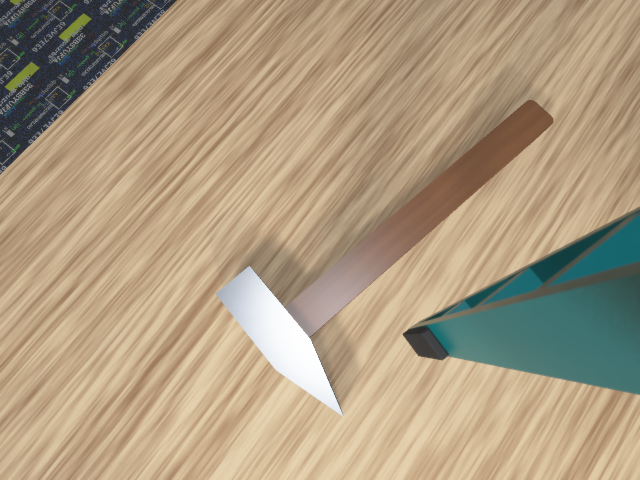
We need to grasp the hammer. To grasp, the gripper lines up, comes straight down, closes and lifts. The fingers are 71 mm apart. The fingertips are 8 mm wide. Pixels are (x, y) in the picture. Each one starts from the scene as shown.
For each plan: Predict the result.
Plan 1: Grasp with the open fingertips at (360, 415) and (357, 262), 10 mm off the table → A finger hits the hammer on the way in.
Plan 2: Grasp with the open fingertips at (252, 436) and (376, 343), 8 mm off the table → It's held firmly, and lifts cleanly.
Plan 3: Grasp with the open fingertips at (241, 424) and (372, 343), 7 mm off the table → It's held firmly, and lifts cleanly.
